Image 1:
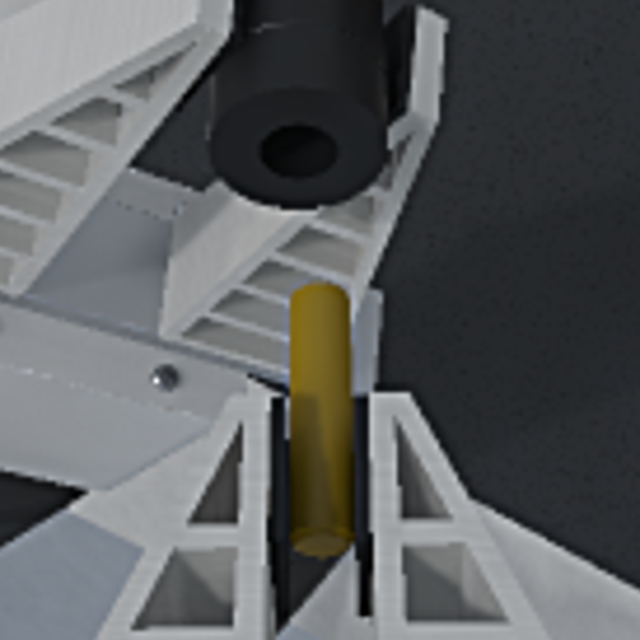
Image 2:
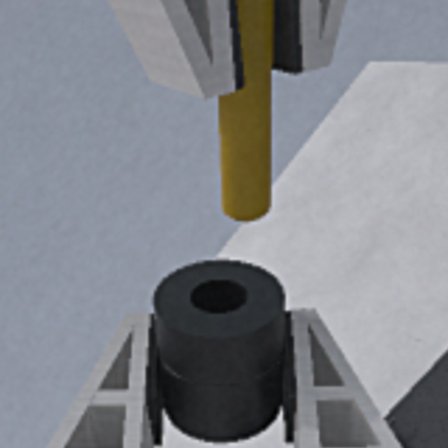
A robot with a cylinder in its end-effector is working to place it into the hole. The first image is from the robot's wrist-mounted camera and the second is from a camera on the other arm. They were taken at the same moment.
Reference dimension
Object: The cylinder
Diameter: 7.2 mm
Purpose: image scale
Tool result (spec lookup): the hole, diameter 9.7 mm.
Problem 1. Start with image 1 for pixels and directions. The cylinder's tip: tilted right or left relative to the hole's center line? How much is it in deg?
0°
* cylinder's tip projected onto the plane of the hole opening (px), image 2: (247, 307)
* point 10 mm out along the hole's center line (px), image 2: (216, 244)
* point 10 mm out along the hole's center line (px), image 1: (298, 218)
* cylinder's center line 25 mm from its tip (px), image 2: (244, 39)
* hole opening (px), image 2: (218, 296)
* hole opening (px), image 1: (298, 152)
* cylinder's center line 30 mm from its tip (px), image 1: (322, 524)
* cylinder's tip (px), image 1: (319, 295)

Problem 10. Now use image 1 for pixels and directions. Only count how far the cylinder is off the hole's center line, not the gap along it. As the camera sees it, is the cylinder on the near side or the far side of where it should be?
the far side
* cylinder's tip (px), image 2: (246, 212)
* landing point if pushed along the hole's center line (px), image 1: (318, 180)

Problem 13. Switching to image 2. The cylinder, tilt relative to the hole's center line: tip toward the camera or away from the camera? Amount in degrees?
0°
